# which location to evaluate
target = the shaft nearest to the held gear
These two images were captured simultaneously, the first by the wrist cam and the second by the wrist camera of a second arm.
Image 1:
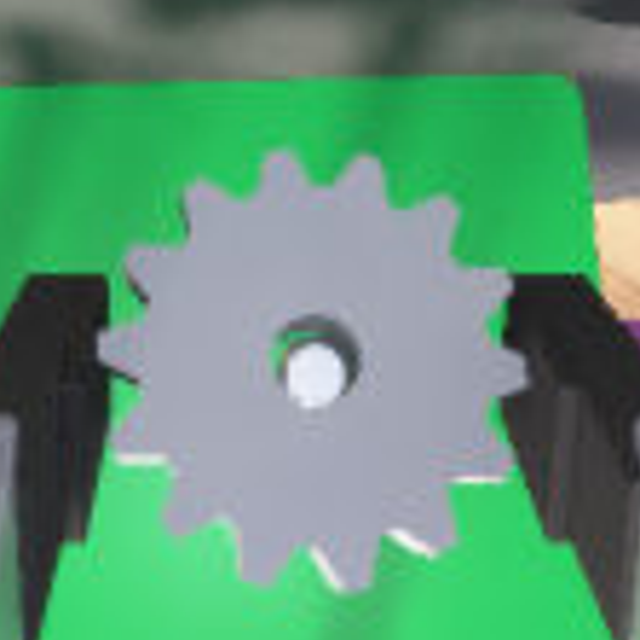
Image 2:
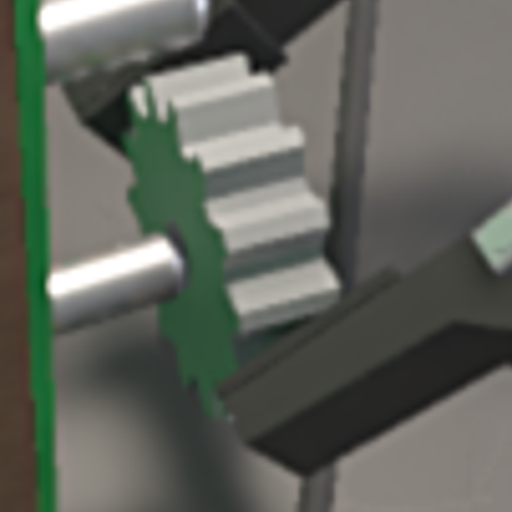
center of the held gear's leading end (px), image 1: (303, 371)
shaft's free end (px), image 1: (315, 374)
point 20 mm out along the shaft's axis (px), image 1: (326, 360)
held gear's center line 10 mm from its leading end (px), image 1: (312, 363)
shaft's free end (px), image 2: (173, 263)
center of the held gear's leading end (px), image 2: (178, 253)
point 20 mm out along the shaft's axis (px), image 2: (301, 223)
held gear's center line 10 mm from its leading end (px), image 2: (243, 236)
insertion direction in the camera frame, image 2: [-0.95, 0.31, -0.09]
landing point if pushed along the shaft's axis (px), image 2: (169, 256)
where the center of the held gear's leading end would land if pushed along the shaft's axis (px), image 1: (303, 372)
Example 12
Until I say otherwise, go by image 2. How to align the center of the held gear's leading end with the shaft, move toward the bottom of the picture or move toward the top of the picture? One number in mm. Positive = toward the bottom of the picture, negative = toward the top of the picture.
1.2
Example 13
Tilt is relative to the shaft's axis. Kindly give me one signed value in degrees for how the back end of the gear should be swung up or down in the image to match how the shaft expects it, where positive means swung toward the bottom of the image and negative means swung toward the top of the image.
-2.9°
